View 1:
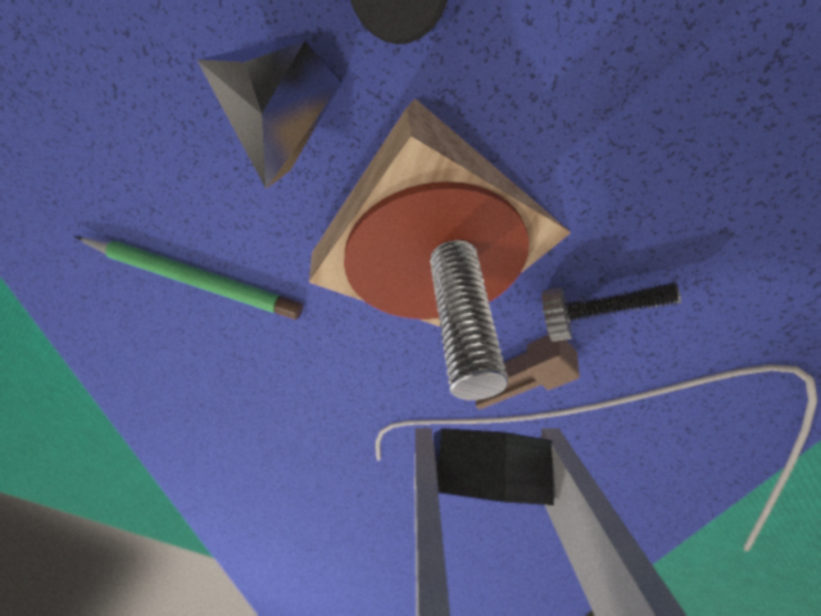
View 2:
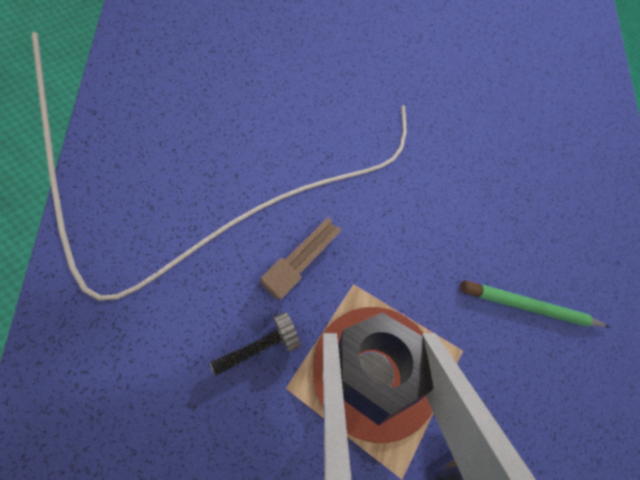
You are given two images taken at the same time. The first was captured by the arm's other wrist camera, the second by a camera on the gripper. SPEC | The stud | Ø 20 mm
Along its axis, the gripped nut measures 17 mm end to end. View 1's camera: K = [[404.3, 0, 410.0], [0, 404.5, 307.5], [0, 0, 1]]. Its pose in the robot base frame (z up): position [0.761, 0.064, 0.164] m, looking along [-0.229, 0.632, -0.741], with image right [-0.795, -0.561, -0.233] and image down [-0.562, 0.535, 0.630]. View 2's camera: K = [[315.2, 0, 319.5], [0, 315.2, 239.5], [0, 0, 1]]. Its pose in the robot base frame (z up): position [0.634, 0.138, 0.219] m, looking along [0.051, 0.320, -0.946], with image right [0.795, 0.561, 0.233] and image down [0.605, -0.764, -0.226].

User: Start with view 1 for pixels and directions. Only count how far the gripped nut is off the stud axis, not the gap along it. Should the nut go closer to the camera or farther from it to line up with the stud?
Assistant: Farther
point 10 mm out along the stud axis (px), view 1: (484, 416)
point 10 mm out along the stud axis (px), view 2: (373, 372)
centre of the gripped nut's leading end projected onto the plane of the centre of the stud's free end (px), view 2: (372, 376)
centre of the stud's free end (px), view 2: (372, 373)
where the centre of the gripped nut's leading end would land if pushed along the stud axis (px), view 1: (479, 386)
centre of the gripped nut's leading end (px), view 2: (375, 374)
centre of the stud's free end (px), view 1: (479, 388)
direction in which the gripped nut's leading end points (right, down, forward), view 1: [0.10, -0.93, 0.36]
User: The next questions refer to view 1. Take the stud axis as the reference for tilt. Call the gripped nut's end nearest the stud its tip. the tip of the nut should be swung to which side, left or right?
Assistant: left
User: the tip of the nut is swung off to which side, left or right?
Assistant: right
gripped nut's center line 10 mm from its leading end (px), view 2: (381, 365)
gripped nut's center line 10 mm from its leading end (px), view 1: (488, 470)
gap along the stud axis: 16.4 mm
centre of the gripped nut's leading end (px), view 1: (489, 435)
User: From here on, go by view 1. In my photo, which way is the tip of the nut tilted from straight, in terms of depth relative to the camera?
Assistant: Toward the camera
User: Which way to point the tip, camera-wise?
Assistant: Away from the camera.
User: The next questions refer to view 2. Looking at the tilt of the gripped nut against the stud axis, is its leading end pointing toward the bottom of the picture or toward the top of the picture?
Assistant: down
